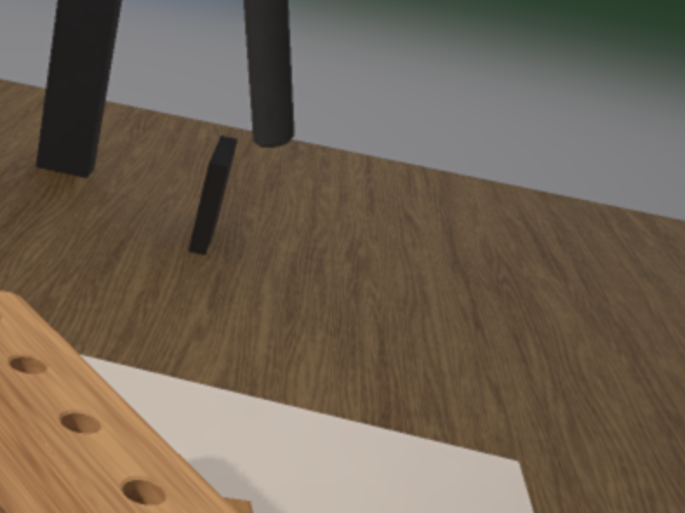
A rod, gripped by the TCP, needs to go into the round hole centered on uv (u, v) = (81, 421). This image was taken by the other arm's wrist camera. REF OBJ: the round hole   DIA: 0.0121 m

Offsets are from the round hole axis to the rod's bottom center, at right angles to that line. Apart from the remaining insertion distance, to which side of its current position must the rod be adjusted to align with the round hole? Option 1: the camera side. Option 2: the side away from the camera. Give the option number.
2
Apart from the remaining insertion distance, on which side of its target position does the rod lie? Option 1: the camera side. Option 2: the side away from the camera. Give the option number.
1
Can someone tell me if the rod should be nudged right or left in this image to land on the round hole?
It should be nudged left.
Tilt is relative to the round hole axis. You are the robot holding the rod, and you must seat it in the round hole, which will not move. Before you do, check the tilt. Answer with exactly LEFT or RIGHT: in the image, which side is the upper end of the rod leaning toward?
LEFT
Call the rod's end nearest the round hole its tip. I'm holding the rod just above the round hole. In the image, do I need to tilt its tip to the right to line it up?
No
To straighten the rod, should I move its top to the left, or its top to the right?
Top to the right
